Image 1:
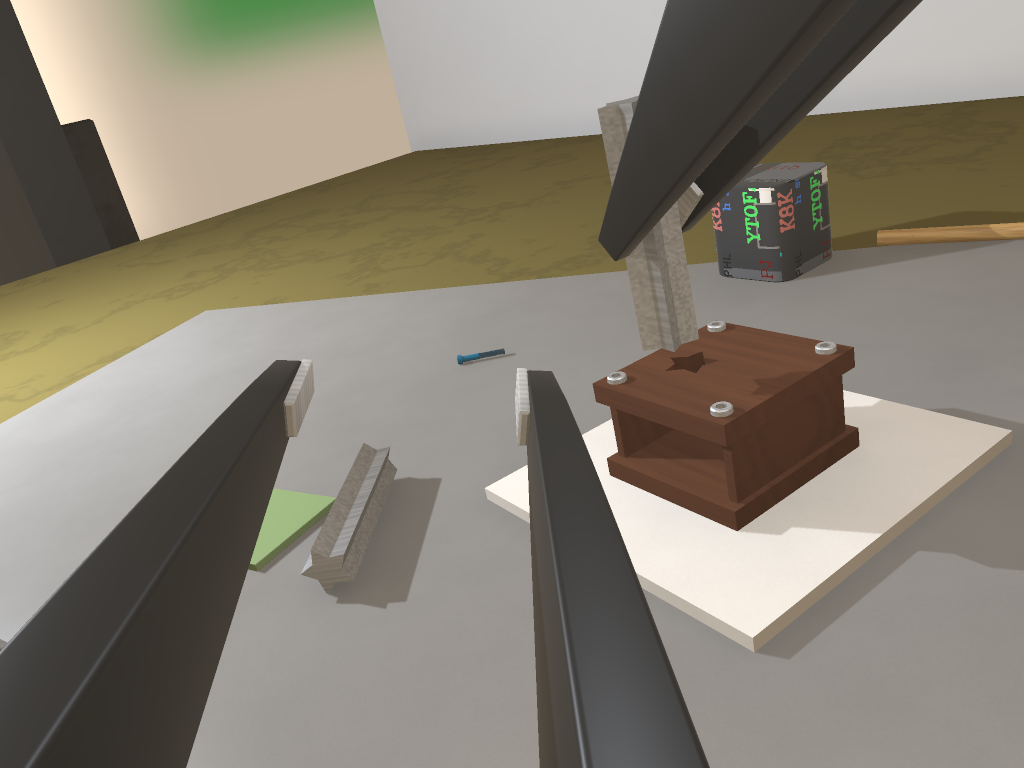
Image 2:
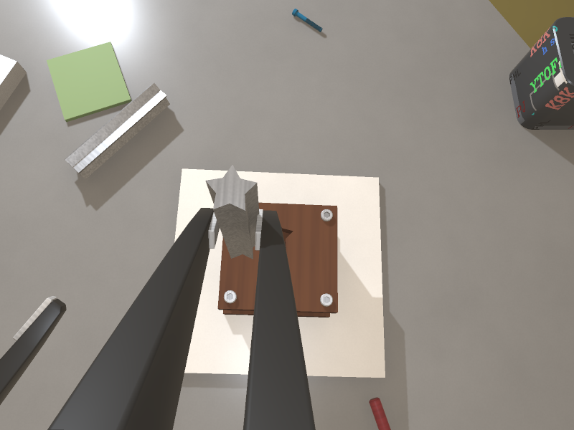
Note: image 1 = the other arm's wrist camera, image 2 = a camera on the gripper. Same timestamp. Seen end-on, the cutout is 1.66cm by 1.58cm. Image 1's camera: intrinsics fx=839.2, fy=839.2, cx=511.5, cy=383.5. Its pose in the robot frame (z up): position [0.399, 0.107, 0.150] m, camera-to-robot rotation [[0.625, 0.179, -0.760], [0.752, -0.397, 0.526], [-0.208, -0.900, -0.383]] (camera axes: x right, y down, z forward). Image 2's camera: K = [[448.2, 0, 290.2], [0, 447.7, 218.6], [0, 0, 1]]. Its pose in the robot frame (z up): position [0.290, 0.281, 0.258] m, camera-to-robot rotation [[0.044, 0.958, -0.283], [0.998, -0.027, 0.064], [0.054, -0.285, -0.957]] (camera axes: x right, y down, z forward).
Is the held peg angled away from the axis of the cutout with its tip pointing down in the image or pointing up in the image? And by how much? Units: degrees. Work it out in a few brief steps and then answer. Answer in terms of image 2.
Tip at [243, 244]
50 mm back along its center line: [234, 207]
If it were straight, that would be at [236, 211]
The difference has a component of 3.2 px up in the image
At about 2.75 px/mm, that's 3.2 / 2.75 = 1.2 mm
Its top leans asin(1.2 / 50) = 1° that way, so its tip points down in the image
Answer: down, 1 deg
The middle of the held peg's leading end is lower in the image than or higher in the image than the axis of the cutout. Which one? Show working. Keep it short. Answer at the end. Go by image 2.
Tip at [243, 244], cutout at [276, 235]
Gap along the axis ≈ 14.3 mm
Pushed straight in, it lands at [244, 251]
Its miss has a component of 15.9 px down in the image
Scale that way ≈ 2.0 px/mm
Offset = 15.9 / 2.0 = 8.0 mm
Answer: lower
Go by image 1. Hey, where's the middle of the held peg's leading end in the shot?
[669, 341]
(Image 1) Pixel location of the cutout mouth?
[690, 362]
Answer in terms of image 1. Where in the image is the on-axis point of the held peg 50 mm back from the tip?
[638, 167]
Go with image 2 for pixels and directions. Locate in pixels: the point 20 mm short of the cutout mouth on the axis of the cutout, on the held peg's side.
[277, 224]
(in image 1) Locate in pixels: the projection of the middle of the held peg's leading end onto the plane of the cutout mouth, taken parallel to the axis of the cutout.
[676, 386]
